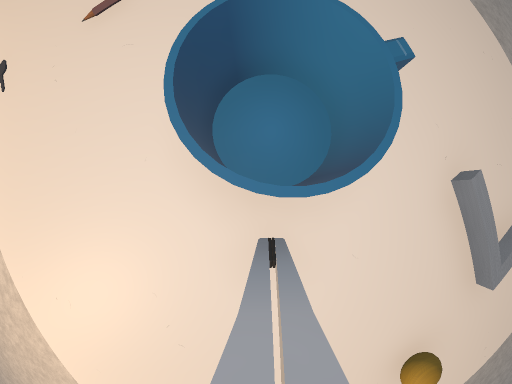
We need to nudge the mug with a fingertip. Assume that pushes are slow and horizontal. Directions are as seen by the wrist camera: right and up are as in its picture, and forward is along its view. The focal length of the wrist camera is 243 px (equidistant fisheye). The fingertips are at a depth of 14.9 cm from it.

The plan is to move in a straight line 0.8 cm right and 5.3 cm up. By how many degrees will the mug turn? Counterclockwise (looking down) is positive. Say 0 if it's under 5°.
0
